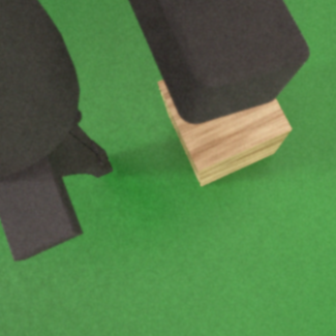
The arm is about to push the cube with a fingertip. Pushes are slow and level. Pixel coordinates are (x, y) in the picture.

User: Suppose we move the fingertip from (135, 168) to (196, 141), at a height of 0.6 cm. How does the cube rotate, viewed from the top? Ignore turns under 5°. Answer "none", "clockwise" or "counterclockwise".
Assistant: none
